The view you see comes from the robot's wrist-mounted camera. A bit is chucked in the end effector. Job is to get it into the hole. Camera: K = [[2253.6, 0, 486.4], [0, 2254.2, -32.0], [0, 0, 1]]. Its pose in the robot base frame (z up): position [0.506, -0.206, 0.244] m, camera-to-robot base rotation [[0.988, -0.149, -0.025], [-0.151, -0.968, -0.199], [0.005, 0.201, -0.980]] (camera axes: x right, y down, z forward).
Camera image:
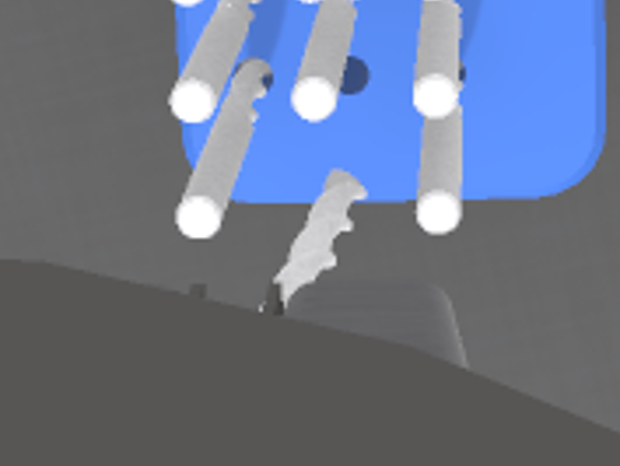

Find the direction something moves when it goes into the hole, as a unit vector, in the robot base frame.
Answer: [0.00, 0.00, -1.00]
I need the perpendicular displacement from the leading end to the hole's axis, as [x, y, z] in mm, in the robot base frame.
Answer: [-1.8, 0.2, 0.0]
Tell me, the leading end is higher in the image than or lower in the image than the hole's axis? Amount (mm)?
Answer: higher, 0.1 mm
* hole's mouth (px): (349, 75)
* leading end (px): (348, 184)
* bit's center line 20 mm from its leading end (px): (310, 263)
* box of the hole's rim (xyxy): [329, 55, 369, 94]
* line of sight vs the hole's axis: 15°
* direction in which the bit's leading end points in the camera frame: [0.07, -0.18, 0.98]
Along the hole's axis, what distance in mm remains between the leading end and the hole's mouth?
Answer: Hard to tell when looking along the axis: probably 19 to 41 mm. A look from the side would settle it.
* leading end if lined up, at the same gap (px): (325, 185)
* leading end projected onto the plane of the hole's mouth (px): (368, 74)
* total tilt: 5°
